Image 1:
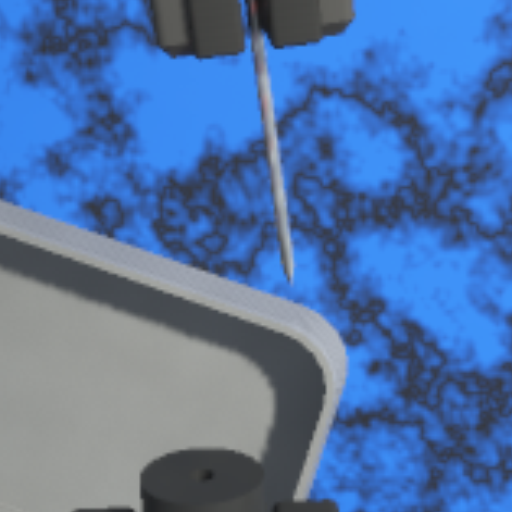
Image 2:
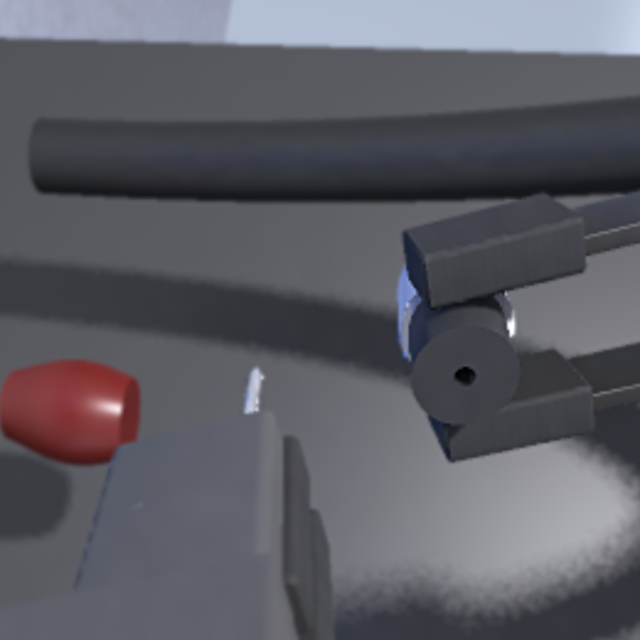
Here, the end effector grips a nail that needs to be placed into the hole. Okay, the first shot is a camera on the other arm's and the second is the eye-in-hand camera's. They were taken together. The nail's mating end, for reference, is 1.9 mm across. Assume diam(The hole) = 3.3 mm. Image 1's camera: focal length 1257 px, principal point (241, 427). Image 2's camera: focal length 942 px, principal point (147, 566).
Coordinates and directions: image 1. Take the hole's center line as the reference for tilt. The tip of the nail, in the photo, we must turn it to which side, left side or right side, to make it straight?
left
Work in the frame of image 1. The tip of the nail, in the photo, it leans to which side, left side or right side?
right
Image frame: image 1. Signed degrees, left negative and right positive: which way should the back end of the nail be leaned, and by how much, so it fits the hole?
+6.5°
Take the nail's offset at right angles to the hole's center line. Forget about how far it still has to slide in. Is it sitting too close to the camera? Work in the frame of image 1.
No
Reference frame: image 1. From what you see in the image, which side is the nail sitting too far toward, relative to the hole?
The right
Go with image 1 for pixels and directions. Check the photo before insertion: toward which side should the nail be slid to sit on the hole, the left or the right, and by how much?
The left, 13.1 mm
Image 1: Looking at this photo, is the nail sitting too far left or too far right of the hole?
It's sitting too far right.
